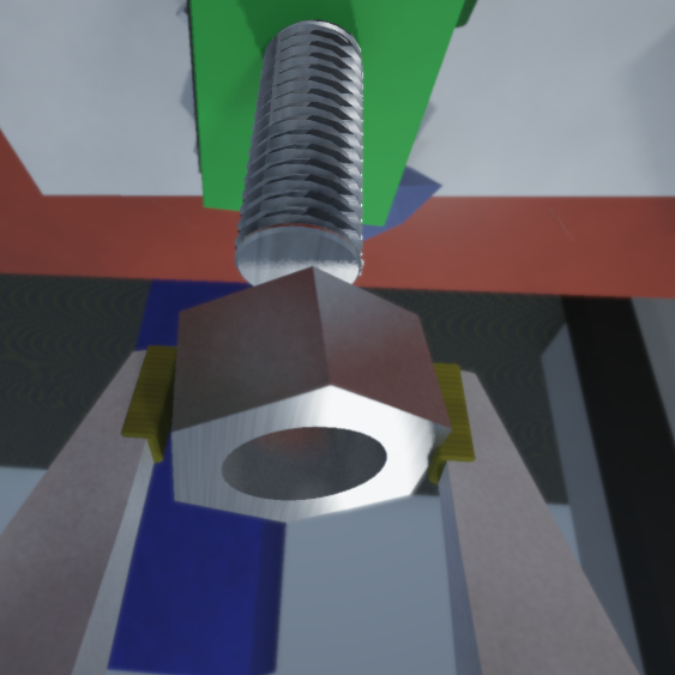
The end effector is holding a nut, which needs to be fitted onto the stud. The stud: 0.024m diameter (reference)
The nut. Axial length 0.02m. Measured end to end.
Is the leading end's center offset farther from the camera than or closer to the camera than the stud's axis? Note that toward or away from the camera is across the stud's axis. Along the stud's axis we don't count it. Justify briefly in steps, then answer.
Leading end at (293, 352), stud at (297, 268)
Gap along the axis ≈ 14.5 mm
Pushed straight on, it lands at (298, 281)
Its miss has a component of 13.4 px farther from the camera
Scale that way ≈ 2.95 px/mm
Offset = 13.4 / 2.95 = 4.5 mm
Answer: Farther

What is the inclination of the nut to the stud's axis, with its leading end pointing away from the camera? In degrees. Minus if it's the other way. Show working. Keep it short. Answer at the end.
If it were straight, the nut would be seen about 65° from end-on
It's seen about 55° from end-on
Its rear end leans 65 - 55 = 10° closer to the camera, so its leading end points farther from the camera
Answer: 10

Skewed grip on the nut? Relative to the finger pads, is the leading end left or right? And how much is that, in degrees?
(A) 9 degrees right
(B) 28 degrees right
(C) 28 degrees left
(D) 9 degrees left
D

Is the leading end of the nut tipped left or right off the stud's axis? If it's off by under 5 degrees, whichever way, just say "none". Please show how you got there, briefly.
Leading end at (293, 352)
20 mm back along its center line: (304, 464)
If it were straight, that would be at (284, 472)
The difference has a component of 19.2 px right
At about 6.63 px/mm, that's 19.2 / 6.63 = 2.9 mm
Its rear end leans asin(2.9 / 20) = 8° that way, so its leading end points left
Answer: Left
